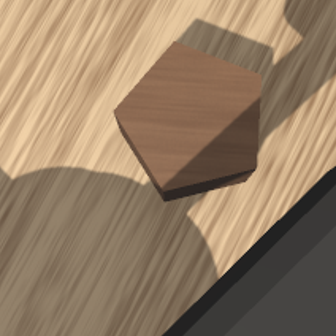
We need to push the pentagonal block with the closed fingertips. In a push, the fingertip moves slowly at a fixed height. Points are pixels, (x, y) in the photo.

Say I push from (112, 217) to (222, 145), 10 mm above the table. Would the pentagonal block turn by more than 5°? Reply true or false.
true
